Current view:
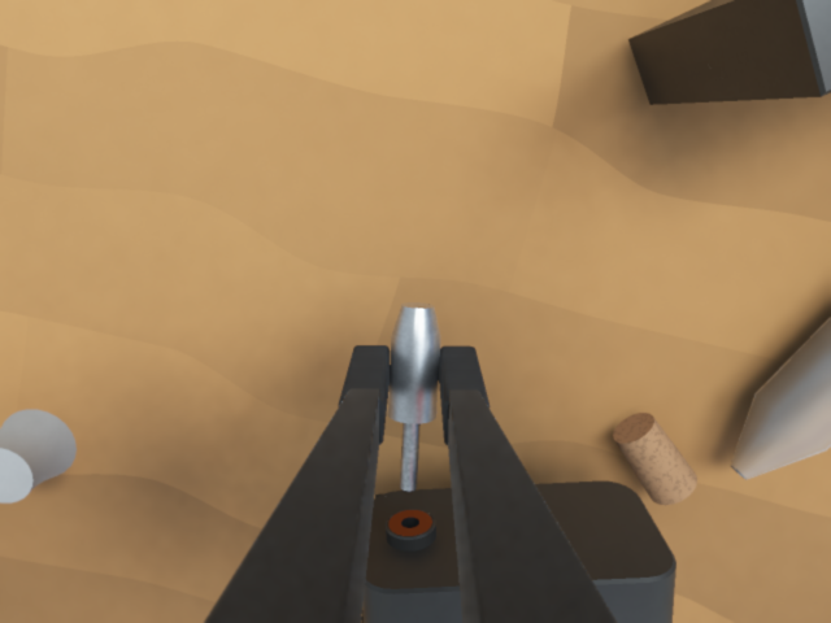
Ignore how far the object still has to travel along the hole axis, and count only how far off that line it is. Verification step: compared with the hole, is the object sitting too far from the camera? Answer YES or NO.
NO
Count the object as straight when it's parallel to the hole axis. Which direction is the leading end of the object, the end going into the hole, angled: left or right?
left
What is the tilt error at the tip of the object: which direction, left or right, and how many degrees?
Left, 6.4°
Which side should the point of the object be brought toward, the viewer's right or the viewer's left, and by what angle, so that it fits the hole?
The viewer's right, 6.4°
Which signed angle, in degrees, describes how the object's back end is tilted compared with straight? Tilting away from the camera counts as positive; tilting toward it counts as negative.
+5.3°
